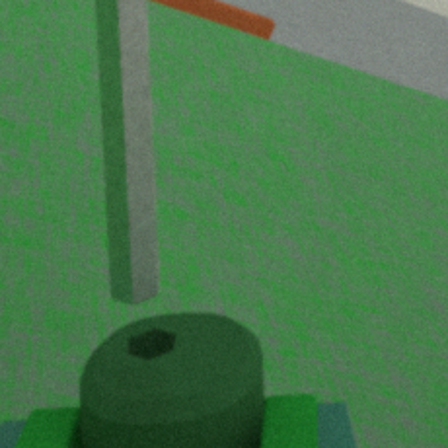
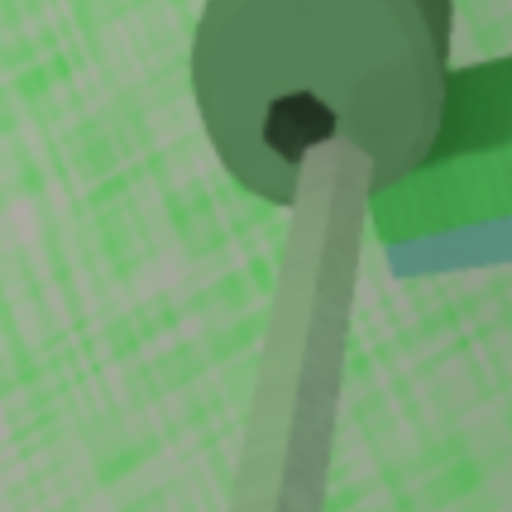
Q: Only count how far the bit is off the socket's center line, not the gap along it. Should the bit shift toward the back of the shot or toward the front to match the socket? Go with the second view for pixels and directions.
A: Toward the back

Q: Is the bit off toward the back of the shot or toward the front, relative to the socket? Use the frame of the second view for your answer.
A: Toward the front

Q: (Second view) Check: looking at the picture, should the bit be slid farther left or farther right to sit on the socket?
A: Farther left
